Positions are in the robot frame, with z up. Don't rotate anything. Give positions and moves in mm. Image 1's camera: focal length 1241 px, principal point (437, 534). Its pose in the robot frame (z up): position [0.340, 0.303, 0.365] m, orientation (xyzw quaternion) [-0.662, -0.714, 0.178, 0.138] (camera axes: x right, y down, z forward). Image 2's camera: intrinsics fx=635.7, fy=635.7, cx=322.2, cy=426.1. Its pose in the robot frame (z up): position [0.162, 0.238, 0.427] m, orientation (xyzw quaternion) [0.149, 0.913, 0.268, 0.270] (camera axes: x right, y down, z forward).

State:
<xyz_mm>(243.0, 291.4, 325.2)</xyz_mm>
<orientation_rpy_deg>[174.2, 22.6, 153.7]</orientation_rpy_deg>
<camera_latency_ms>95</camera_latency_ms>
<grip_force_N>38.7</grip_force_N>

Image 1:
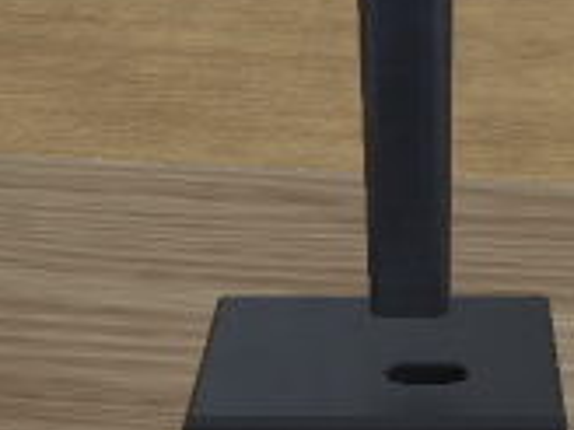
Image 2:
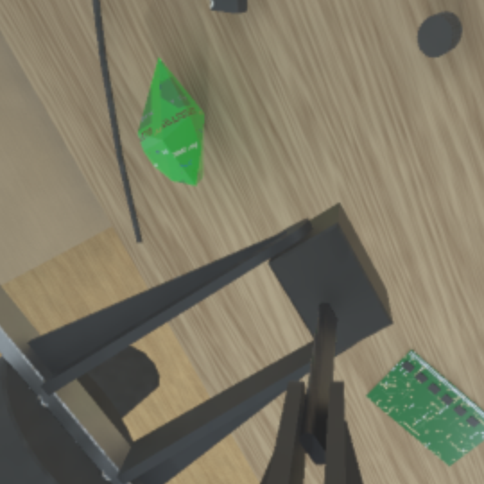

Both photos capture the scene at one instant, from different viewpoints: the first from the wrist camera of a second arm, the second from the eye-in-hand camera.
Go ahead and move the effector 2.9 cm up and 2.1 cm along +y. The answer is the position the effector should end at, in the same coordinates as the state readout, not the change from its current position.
(243.0, 312.4, 354.2)

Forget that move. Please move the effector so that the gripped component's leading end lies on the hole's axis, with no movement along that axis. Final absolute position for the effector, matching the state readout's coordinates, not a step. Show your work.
Now at (243.0, 291.4, 325.2)
Move by (0.9, 1.7, 0.4)
x: 243.0 + 0.9 = 243.9
y: 291.4 + 1.7 = 293.1
z: 325.2 + 0.4 = 325.6
Answer: (243.9, 293.1, 325.6)
